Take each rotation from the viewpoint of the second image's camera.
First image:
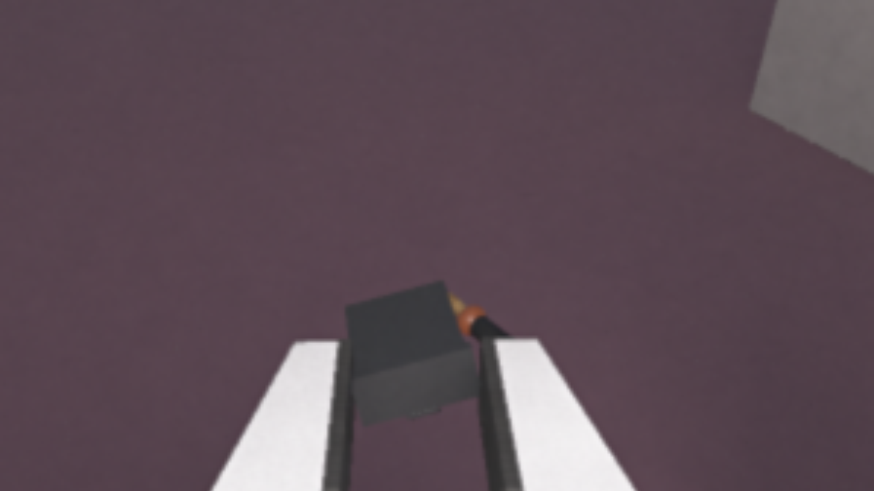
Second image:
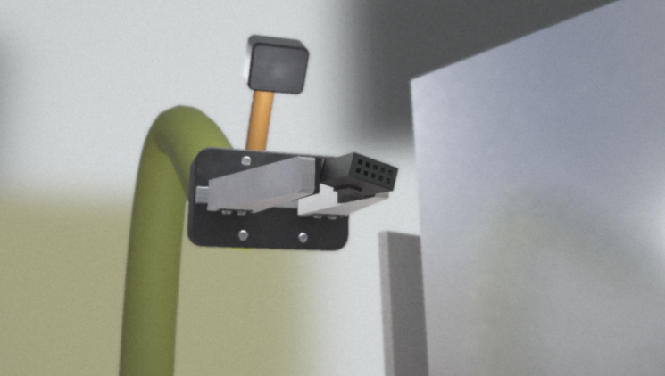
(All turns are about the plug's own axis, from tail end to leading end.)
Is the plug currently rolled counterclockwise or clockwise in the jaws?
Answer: Clockwise
